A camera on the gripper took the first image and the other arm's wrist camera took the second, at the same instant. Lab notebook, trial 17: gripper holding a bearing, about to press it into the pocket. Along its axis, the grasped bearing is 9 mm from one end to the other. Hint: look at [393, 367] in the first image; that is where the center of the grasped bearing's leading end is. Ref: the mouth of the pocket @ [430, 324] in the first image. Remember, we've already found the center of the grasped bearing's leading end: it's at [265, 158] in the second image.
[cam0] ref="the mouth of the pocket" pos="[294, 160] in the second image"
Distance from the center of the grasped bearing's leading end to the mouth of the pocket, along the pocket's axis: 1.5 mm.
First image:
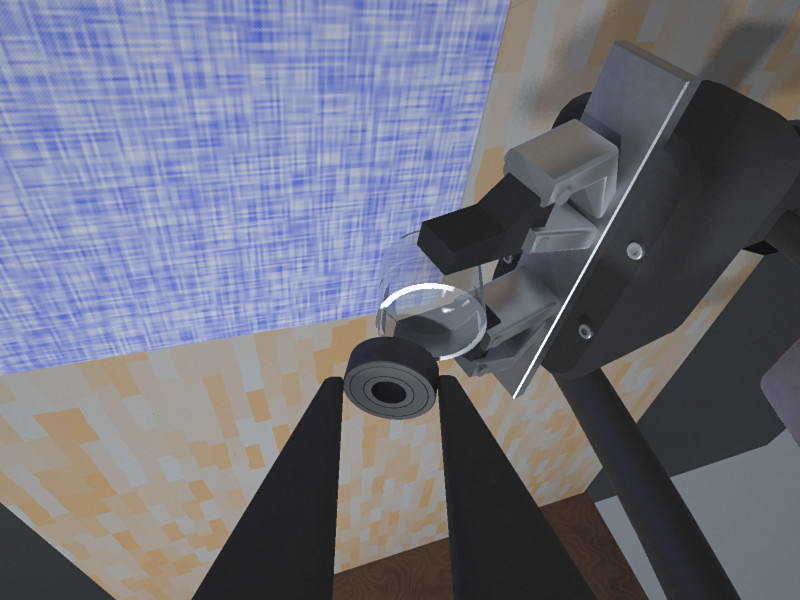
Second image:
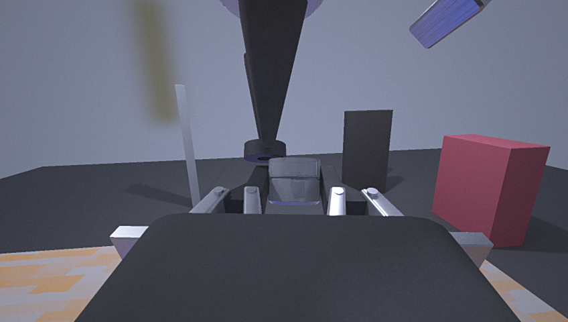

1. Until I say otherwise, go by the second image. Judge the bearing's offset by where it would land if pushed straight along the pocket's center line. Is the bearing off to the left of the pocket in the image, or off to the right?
It's off to the left.
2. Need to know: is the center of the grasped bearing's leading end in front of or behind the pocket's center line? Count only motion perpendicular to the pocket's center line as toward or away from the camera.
behind
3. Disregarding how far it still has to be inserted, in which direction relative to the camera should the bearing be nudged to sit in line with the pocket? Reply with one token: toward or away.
toward
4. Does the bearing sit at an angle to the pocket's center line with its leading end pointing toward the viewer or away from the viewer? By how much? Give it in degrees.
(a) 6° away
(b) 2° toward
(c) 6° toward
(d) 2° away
c
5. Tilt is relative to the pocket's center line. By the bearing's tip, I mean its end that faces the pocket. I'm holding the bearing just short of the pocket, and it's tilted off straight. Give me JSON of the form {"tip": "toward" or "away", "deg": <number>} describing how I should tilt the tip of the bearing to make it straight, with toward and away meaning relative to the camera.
{"tip": "away", "deg": 6}
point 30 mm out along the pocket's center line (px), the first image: [431, 422]
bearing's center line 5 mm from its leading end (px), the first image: [391, 381]
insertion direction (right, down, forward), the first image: [0.04, -0.69, 0.73]
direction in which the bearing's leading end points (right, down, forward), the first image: [0.15, -0.68, 0.72]
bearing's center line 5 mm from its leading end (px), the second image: [265, 150]
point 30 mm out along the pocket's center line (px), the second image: [294, 109]
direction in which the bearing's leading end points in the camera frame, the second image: [0.00, 0.98, -0.21]
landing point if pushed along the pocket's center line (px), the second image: [265, 161]
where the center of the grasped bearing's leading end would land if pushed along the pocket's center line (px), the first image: [394, 363]
